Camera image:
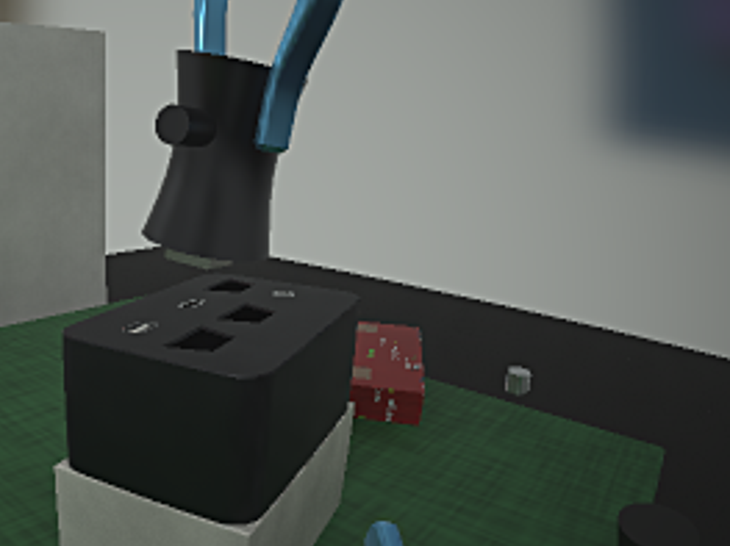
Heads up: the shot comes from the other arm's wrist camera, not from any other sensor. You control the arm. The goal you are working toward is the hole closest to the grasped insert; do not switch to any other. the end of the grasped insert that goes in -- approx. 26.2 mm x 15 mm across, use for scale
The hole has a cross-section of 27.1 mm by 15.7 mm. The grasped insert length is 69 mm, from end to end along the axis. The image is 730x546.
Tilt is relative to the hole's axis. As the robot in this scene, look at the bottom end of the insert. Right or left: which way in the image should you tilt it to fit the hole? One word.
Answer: right
